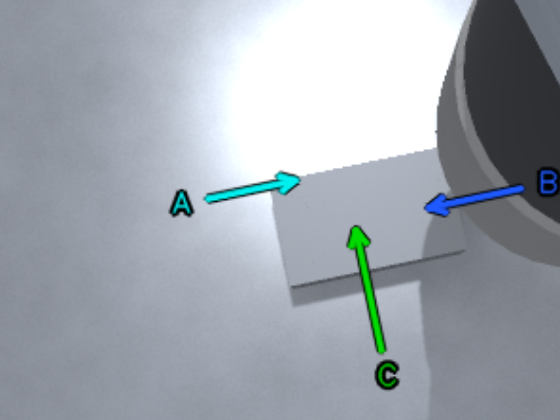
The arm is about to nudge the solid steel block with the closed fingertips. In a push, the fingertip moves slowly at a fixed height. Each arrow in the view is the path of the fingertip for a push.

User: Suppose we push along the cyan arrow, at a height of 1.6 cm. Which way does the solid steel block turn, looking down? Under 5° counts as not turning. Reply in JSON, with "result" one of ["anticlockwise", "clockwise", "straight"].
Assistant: {"result": "clockwise"}
